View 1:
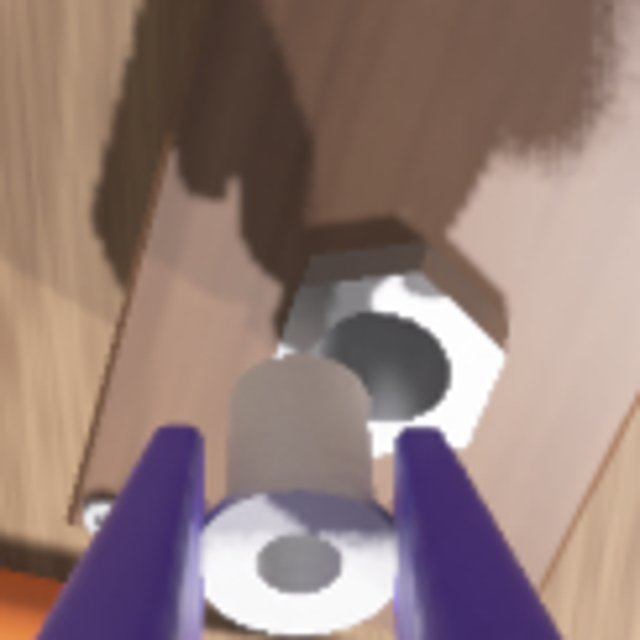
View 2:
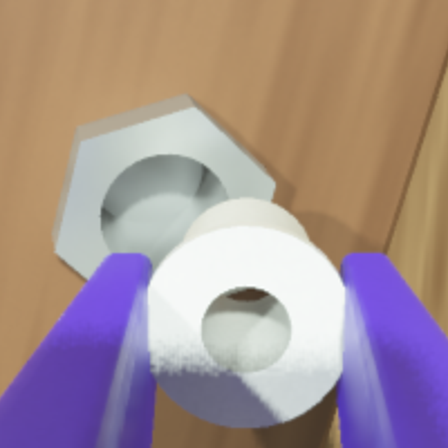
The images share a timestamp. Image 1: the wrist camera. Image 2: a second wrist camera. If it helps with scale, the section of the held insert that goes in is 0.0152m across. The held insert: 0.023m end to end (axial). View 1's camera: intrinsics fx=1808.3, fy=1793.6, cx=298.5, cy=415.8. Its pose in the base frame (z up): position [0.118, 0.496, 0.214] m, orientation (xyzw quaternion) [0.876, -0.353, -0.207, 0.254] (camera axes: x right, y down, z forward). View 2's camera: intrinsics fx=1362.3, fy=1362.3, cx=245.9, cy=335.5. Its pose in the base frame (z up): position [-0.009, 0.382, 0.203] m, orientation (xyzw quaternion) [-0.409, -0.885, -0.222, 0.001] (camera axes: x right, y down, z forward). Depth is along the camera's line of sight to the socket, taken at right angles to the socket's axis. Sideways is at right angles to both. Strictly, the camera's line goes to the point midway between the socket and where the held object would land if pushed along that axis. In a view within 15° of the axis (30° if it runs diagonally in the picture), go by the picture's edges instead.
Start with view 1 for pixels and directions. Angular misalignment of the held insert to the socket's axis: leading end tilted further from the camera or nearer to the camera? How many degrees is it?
3 degrees nearer
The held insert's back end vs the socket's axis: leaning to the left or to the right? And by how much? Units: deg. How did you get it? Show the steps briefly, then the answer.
Leading end at (299, 407)
20 mm back along its center line: (299, 540)
If it were straight, that would be at (261, 526)
The difference has a component of 39.6 px to the right
At about 10.11 px/mm, that's 39.6 / 10.11 = 3.9 mm
Its back end leans asin(3.9 / 20) = 11° that way, so its leading end points to the left
Answer: 11 degrees right
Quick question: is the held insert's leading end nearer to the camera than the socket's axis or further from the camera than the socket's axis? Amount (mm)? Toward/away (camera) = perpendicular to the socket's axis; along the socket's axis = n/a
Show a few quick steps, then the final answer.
View 1: leading end at (299, 407), socket at (383, 368)
View 2: leading end at (246, 264), socket at (166, 217)
Let g be the gap along the axis, d the offset away from view 1's camera, and s the offset to the right in view 1
s ≈ -7.8 mm
In view 1 it looks 6.4 mm out along the axis: 0.59 g + 0.81 d + 0.03 s = 6.4
In view 2 it looks 8.2 mm out along the axis: 0.34 g - 0.8 d - 0.5 s = 8.2
Solving: g = 11.8 mm, d = -0.4 mm
Answer: 0.4 mm nearer
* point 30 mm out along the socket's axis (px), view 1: (339, 539)
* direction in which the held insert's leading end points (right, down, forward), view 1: [0.00, -0.67, 0.74]
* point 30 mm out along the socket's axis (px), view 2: (205, 313)
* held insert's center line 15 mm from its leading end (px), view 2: (246, 304)
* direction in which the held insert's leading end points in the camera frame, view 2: [0.00, -0.32, 0.95]
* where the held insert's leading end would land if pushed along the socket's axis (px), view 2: (228, 230)
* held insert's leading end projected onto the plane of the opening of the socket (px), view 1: (318, 346)
